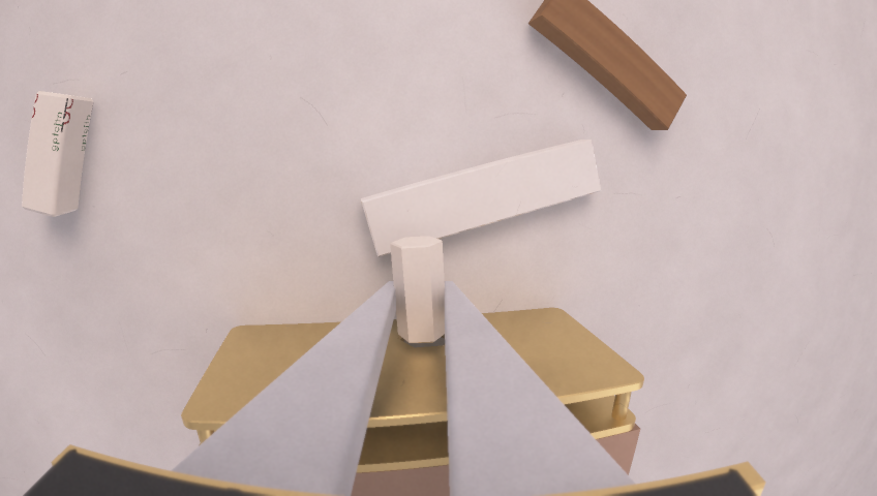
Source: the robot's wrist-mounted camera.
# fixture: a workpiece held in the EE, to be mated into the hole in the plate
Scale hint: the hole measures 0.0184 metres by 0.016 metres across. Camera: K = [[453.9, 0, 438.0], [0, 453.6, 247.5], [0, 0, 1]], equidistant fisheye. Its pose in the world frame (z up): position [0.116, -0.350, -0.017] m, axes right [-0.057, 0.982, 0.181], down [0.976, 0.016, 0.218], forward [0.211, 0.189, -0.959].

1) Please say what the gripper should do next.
Swing the workpiece's back end 3.1° right, pivoting on its leading end. Roll it 10.4° counterclockwise, as seen from its back end. Shift the workpiece 1 mm right and 3 mm to the far side. Then slide it straight in.
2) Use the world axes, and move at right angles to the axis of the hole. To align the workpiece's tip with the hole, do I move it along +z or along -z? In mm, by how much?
-z, 3 mm
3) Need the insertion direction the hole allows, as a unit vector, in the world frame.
[1.00, 0.06, 0.00]
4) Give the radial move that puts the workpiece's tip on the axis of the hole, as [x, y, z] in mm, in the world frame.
[-0.1, 1.3, -2.5]
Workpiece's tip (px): (422, 334)
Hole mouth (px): (425, 336)
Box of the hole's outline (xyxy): [400, 327, 449, 346]
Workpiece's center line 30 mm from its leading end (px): (416, 251)
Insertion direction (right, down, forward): [0.00, 0.98, 0.22]
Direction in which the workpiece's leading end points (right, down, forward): [0.05, 0.97, 0.24]
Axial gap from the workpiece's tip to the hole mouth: 2 mm
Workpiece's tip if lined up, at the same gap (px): (425, 331)
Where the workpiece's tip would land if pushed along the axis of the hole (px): (422, 339)
